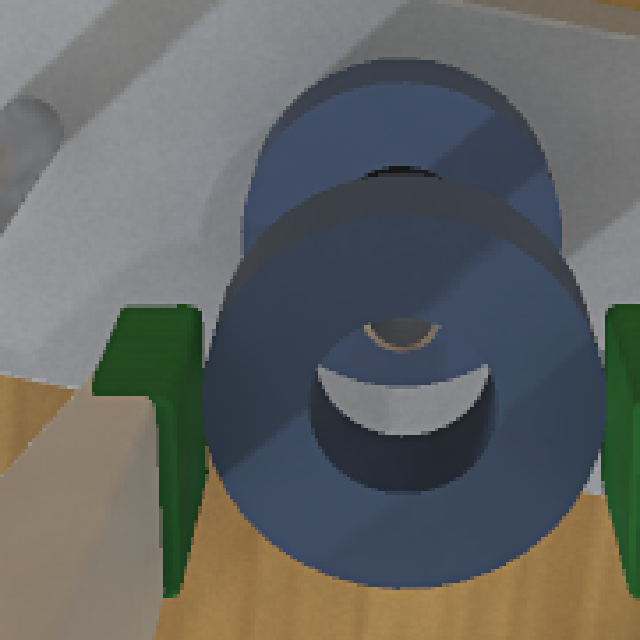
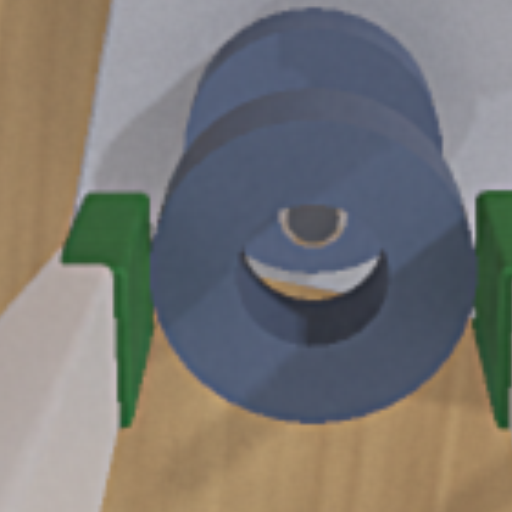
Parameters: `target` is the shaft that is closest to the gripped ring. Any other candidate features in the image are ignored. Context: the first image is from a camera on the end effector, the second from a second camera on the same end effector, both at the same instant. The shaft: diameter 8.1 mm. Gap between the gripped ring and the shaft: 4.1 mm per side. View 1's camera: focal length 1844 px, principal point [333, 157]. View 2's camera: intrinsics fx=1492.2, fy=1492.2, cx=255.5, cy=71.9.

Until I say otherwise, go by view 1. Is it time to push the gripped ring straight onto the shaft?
Yes. It's lined up and straight, so slide it straight on.
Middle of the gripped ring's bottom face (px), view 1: [403, 354]
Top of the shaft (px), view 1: [401, 316]
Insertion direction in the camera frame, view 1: [0.03, -0.27, 0.96]
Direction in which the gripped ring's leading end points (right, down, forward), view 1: [0.04, -0.27, 0.96]
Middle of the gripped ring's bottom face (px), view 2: [312, 233]
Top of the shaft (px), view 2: [313, 218]
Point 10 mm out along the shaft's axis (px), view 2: [313, 250]
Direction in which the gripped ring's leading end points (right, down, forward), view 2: [0.03, -0.27, 0.96]
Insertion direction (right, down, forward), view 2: [0.03, -0.27, 0.96]
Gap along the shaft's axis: 0.74 cm
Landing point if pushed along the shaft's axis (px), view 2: [312, 210]
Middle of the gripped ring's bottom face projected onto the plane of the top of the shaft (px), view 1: [403, 326]
